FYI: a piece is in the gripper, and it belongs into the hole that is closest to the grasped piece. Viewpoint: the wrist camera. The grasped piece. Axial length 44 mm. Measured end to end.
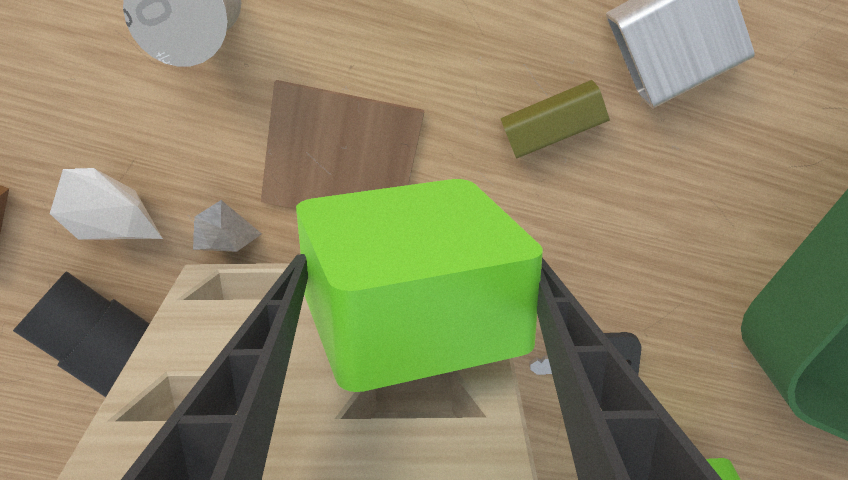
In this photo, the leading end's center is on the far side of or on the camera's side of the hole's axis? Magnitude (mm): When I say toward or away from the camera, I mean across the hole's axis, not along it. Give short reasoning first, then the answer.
Leading end at x=413, y=362, hole at x=413, y=392
Gap along the axis ≈ 4.9 mm
Pushed straight in, it lands at x=413, y=375
Its miss has a component of 16.5 px away from the camera
Scale that way ≈ 2.25 px/mm
Offset = 16.5 / 2.25 = 7.3 mm
=> Far side, 7.3 mm
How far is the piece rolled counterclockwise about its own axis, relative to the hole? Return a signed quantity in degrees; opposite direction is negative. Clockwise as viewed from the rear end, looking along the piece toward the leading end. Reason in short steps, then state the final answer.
Across its leading end, its midline runs from x=360, y=373 to x=464, y=351
Matched to the hole, that would run from x=358, y=362 to x=468, y=361
So it's rolled about 19° counterclockwise
=> 19
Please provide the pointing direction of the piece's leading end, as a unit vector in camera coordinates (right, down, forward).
[0.00, 0.89, 0.46]
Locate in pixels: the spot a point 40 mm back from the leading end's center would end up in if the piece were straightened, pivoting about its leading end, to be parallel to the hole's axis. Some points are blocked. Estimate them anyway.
x=411, y=239
